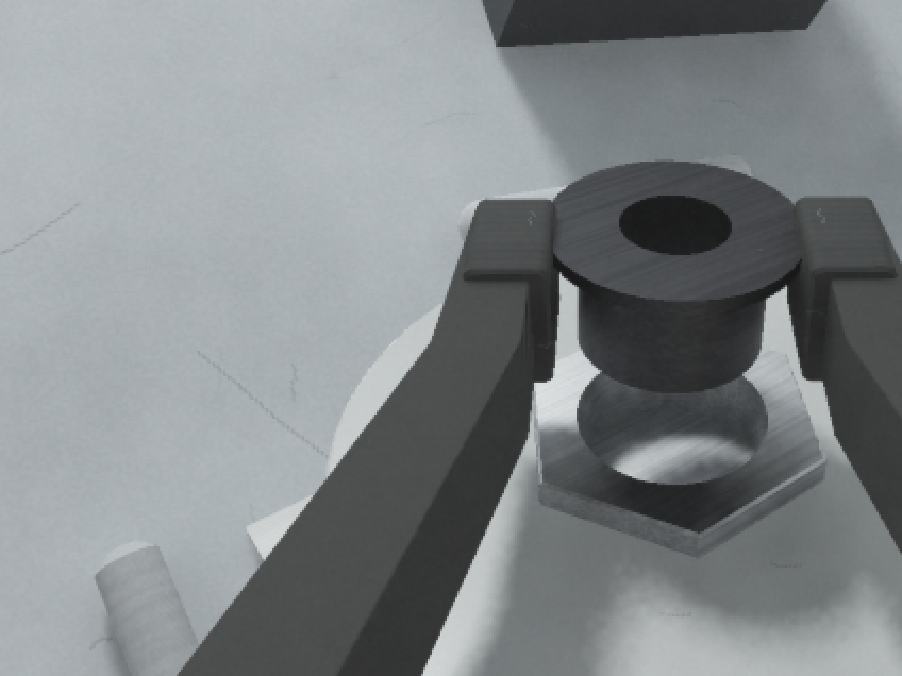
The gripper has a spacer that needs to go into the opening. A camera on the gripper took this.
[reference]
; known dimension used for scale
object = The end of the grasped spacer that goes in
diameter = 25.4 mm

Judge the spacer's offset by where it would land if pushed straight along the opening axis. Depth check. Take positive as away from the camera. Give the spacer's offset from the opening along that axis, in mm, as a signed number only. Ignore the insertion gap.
+4.0

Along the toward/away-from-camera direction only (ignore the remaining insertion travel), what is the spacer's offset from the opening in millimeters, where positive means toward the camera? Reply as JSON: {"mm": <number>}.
{"mm": -4.0}

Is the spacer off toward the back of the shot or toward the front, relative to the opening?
Toward the back

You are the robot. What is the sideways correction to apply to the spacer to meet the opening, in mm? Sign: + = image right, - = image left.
+0.7 mm

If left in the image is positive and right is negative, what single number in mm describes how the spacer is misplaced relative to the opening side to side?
+0.7 mm
